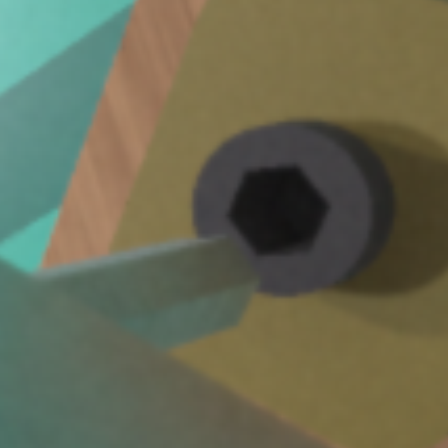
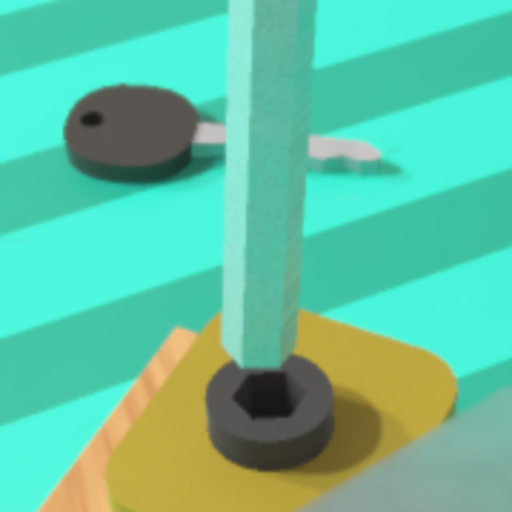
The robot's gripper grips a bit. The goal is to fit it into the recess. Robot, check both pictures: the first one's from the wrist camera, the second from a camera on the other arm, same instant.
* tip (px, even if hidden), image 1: [210, 281]
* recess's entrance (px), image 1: [277, 211]
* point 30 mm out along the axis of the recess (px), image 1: [75, 267]
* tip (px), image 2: [258, 349]
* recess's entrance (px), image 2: [269, 395]
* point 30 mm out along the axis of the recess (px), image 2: [255, 173]
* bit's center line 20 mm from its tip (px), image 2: [265, 189]
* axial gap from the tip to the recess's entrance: 10.6 mm
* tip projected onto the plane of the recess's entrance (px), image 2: [263, 421]
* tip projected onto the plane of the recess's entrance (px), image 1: [272, 260]
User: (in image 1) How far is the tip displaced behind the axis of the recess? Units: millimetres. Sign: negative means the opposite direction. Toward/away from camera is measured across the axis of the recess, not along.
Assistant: 1.7
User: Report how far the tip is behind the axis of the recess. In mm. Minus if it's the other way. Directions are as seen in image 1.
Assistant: 1.7
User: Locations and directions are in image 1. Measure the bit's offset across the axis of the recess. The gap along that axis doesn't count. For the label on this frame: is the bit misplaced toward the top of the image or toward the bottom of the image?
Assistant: Bottom
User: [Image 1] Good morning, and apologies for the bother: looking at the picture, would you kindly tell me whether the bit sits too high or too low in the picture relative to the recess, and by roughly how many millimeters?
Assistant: Too low, by 3.6 mm
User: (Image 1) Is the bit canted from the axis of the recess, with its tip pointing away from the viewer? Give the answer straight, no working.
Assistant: yes
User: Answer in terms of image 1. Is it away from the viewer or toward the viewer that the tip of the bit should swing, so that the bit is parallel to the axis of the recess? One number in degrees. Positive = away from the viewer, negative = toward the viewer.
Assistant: -5
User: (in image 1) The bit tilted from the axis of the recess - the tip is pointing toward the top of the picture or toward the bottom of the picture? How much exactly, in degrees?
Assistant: down, 1°
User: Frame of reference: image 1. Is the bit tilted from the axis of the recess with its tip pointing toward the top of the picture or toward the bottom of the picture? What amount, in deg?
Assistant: down, 1°
